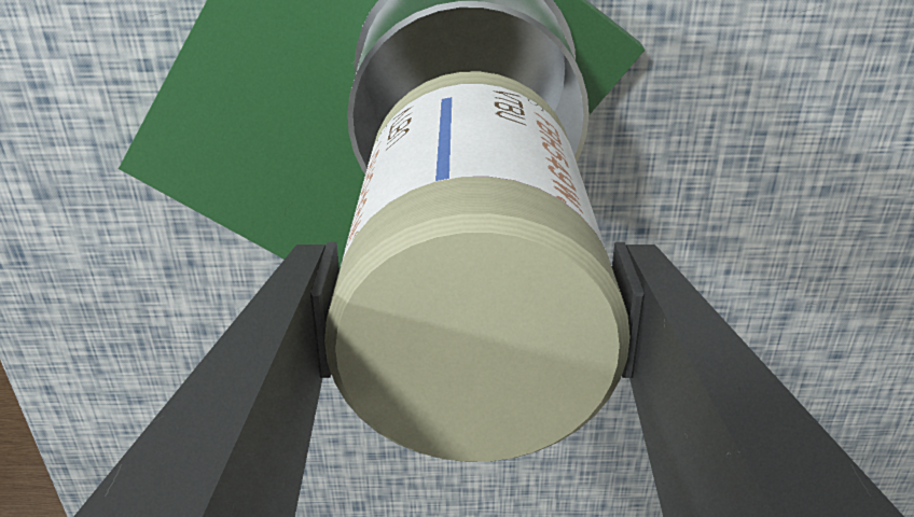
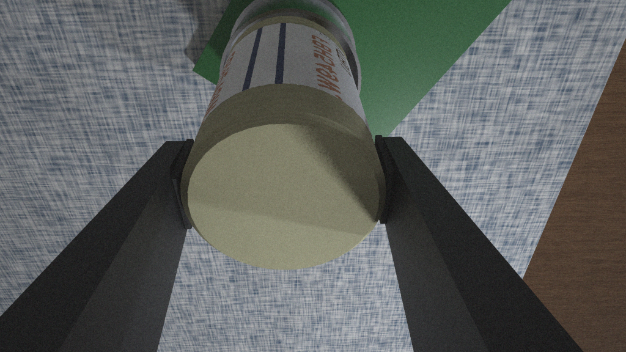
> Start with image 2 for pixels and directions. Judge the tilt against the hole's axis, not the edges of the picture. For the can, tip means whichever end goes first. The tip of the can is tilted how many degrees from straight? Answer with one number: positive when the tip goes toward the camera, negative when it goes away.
+3.0°
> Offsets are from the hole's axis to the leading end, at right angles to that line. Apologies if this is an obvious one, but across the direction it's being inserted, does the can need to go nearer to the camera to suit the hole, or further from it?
further
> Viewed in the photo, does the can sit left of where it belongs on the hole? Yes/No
Yes
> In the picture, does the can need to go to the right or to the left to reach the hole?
It needs to go to the right.
